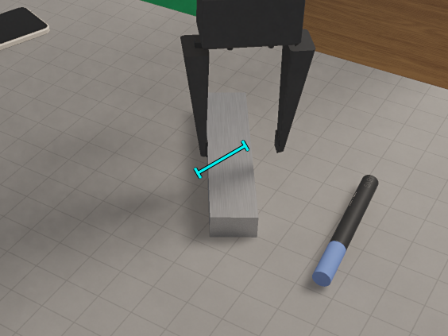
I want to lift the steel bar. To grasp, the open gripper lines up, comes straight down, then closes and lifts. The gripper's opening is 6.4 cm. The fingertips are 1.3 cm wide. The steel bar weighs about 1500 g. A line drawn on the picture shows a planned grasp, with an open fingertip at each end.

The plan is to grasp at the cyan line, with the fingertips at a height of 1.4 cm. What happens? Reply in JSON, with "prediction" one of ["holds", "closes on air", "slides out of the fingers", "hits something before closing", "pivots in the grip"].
{"prediction": "hits something before closing"}
